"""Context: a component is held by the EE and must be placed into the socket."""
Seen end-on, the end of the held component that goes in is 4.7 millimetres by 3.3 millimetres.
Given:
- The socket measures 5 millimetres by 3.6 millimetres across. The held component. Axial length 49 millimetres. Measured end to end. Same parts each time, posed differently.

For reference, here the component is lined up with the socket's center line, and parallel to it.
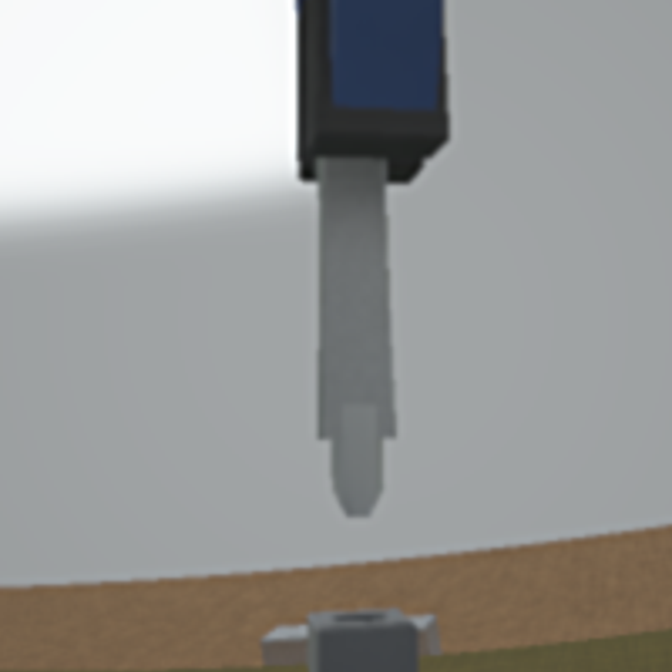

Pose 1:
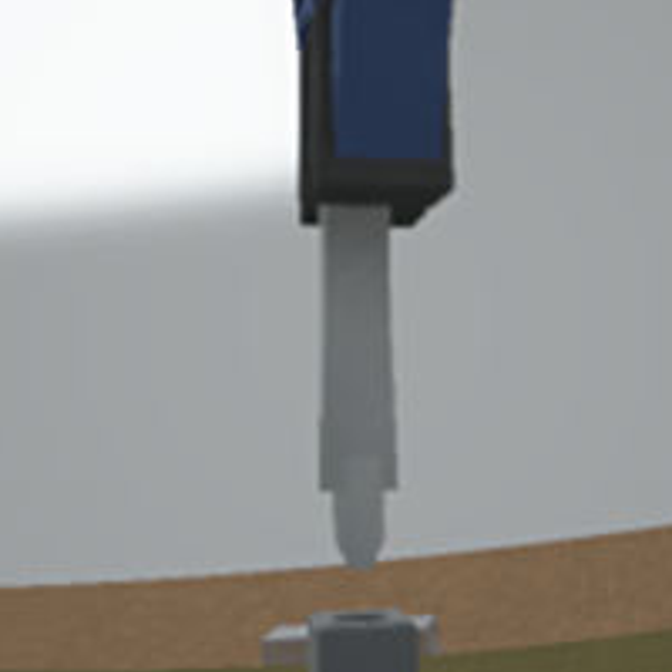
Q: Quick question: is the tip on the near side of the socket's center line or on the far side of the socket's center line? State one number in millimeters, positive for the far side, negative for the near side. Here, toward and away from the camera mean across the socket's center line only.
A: 0
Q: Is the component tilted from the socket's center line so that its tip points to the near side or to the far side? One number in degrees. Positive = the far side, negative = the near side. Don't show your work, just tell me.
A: 1
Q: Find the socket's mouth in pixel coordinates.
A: (360,617)
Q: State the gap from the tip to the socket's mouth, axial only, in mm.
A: 5 mm

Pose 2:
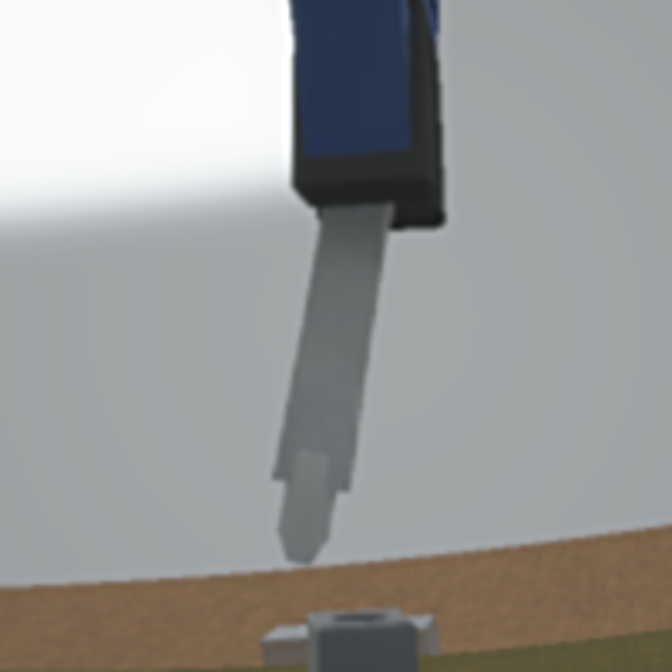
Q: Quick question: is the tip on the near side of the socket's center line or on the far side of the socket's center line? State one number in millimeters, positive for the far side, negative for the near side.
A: 0
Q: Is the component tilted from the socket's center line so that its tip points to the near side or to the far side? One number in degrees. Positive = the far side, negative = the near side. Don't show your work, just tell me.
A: 1
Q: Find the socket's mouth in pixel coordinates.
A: (360,617)
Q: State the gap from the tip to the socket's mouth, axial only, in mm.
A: 5 mm

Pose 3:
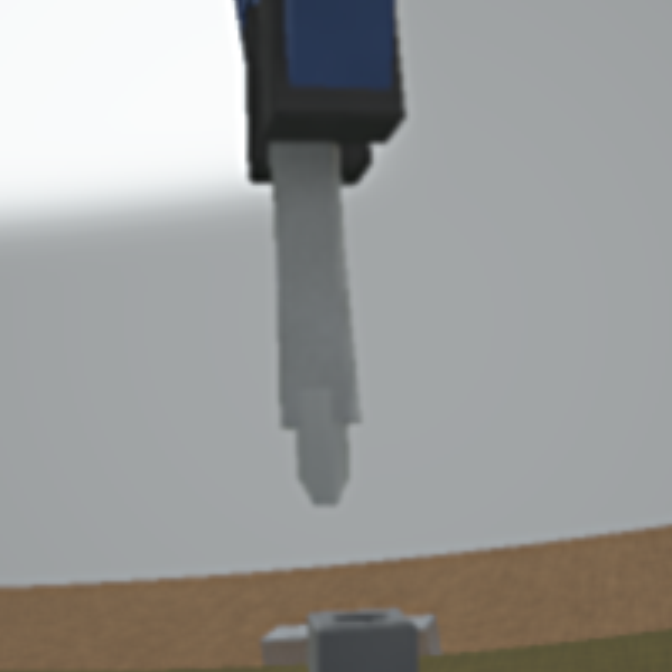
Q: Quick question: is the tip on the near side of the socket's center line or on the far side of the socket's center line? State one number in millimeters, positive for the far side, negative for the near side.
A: -2
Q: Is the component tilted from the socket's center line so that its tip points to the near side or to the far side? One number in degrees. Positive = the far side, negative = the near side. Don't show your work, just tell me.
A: -5
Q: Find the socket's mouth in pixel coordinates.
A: (360,617)
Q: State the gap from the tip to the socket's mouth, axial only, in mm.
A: 10 mm

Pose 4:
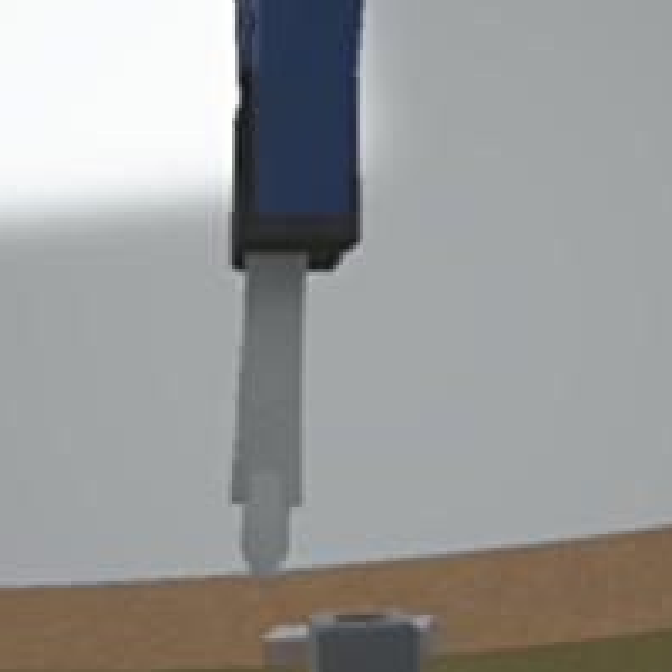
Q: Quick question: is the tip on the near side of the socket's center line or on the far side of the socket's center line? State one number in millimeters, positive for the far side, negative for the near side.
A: 7
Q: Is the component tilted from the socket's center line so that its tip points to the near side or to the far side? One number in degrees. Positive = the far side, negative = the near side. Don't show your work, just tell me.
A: -8
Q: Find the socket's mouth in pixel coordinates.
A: (360,617)
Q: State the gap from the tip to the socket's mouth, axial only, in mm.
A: 3 mm

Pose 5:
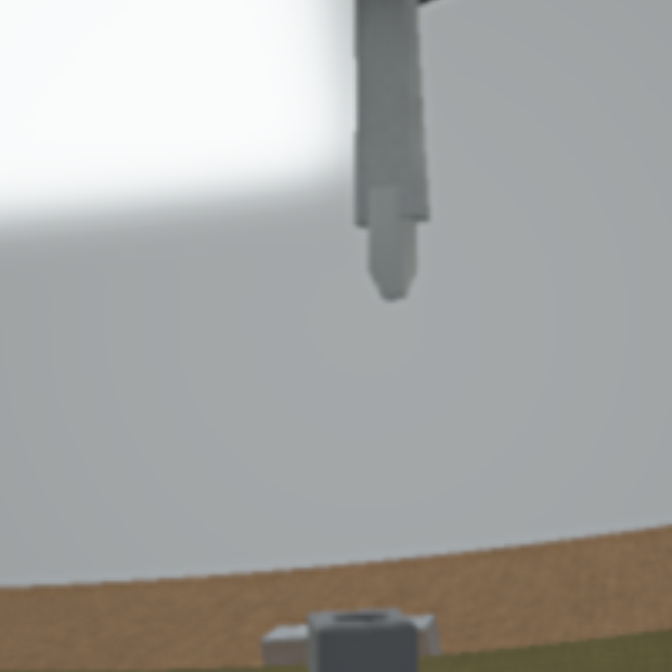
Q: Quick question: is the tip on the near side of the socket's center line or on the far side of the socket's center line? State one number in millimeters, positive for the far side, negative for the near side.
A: 0
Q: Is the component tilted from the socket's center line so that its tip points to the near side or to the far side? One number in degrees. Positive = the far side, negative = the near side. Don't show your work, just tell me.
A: 0
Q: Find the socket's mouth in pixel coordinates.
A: (360,617)
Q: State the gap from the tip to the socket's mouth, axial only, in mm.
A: 29 mm

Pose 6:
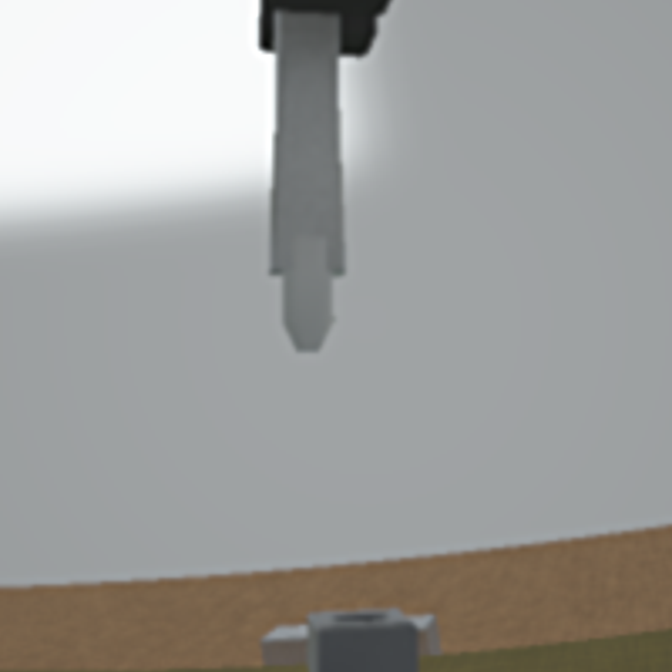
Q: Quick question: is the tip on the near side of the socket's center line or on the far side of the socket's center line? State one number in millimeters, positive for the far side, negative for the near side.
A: 0
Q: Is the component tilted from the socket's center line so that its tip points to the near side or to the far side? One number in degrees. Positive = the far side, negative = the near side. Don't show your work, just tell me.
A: -4
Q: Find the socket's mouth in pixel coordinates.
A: (360,617)
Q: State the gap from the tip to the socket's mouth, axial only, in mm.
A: 24 mm

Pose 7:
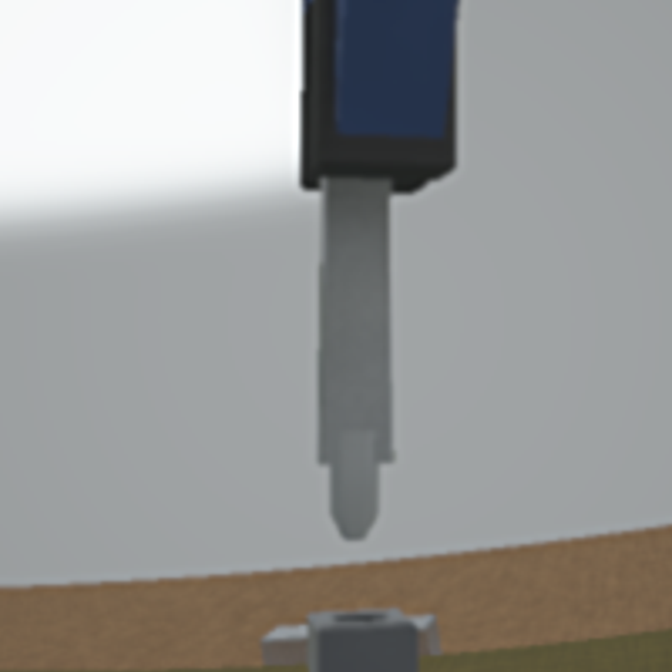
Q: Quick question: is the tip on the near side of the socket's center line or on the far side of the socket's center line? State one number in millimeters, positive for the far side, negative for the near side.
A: 1
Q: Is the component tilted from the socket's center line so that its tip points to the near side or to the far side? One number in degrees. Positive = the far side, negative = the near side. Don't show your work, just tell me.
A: 6
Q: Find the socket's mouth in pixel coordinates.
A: (360,617)
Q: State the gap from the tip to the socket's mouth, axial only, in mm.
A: 7 mm
